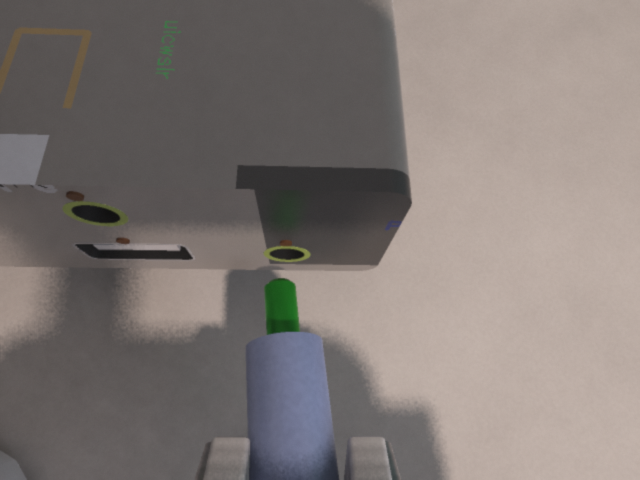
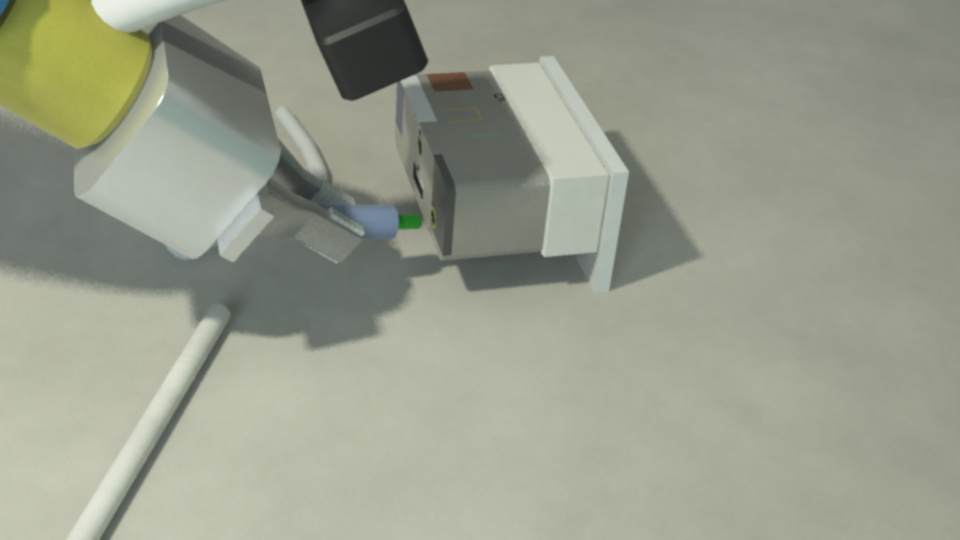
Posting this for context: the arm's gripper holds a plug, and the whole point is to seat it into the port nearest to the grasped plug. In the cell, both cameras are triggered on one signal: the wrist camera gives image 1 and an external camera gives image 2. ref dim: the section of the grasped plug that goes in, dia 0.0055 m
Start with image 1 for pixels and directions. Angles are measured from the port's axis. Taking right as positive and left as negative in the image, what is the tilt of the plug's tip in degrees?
-6°

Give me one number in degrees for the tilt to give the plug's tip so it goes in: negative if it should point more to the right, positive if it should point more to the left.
-6°

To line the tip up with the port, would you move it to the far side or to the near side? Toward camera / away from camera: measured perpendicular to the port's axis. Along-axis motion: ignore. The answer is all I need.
near side

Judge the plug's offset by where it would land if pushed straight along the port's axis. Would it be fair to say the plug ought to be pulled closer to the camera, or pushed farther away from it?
pulled

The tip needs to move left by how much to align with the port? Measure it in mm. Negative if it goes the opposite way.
-1.1

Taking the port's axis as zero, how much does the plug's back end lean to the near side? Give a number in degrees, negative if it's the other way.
10

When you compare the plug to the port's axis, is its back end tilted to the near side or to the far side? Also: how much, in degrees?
near side, 10°
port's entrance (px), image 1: (287, 254)
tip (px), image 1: (279, 282)
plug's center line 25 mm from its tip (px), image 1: (291, 440)
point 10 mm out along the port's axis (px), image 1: (285, 311)
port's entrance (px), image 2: (433, 217)
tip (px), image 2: (420, 221)
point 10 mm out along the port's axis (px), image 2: (406, 219)
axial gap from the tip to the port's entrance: 4.5 mm
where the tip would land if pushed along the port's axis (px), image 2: (432, 220)
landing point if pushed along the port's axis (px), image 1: (280, 258)
